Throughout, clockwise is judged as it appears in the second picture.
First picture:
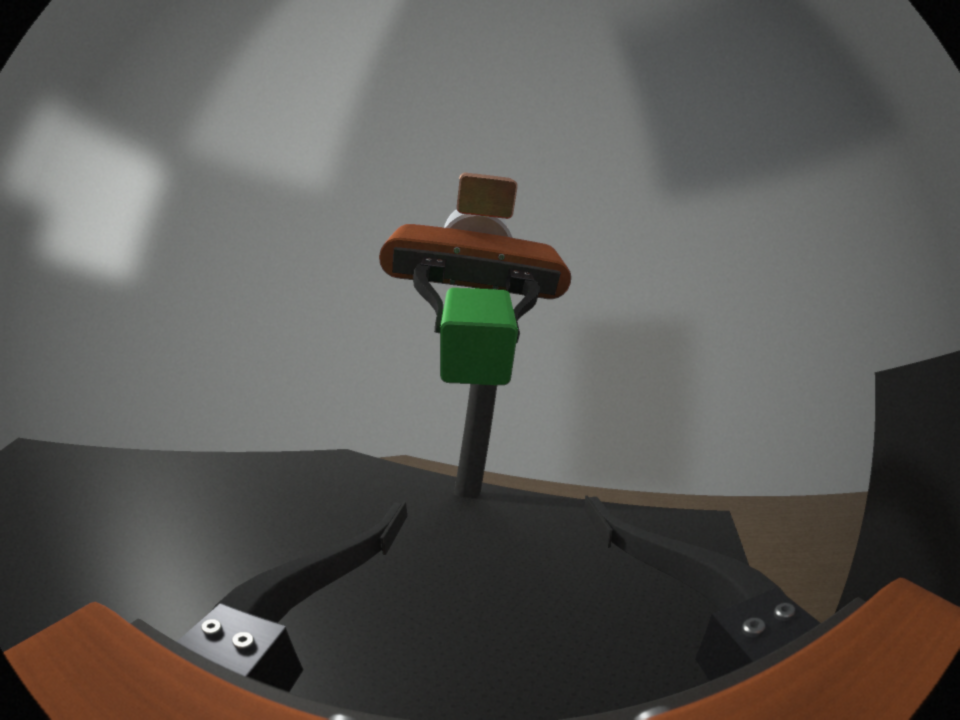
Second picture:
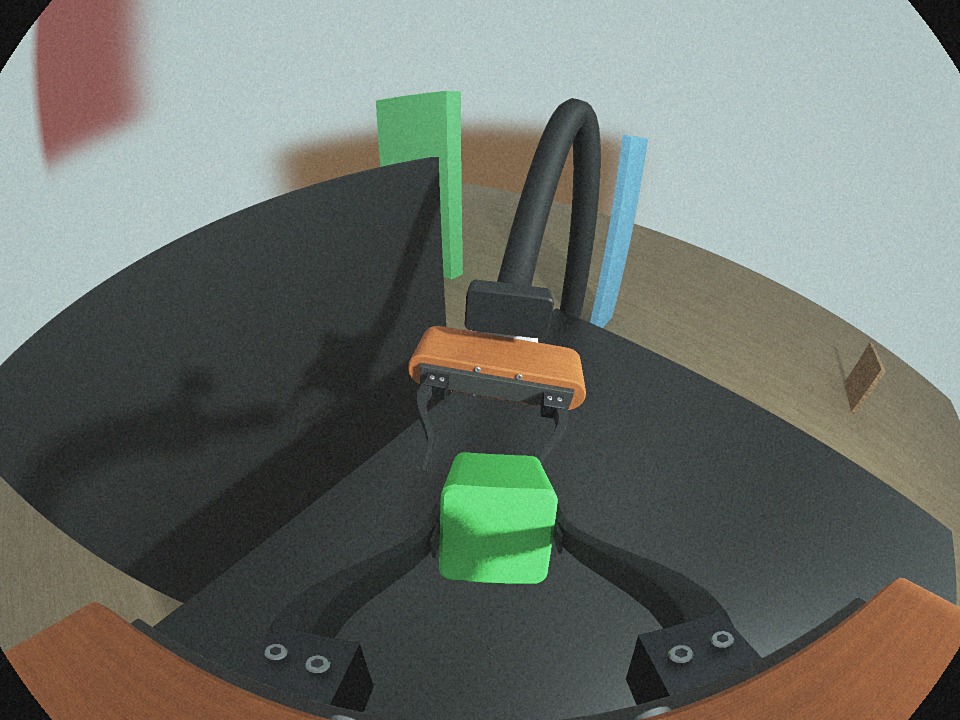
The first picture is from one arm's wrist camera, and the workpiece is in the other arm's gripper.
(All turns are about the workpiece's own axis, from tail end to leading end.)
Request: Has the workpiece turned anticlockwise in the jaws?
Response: no
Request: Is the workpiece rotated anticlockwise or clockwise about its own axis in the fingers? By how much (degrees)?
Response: clockwise, 5°
